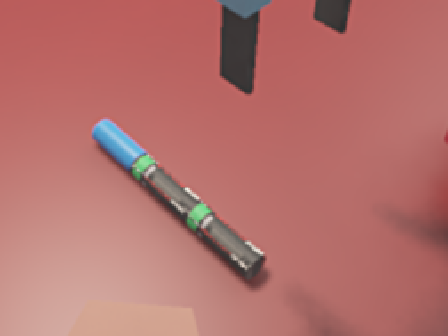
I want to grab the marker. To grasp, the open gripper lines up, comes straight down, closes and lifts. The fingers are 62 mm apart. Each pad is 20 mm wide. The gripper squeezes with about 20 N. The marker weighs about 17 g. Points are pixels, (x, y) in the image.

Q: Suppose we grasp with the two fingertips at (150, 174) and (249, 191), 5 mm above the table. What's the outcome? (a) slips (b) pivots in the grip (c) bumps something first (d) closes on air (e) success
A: c
